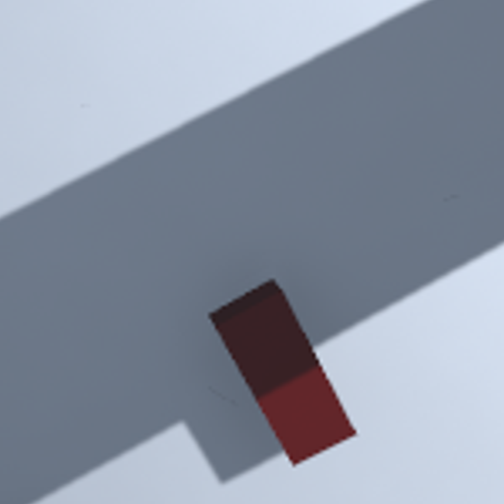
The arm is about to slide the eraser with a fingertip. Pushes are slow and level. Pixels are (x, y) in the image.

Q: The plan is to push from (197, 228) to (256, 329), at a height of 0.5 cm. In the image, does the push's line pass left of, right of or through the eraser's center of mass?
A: Through it

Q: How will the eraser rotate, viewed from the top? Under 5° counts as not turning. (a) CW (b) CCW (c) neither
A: c
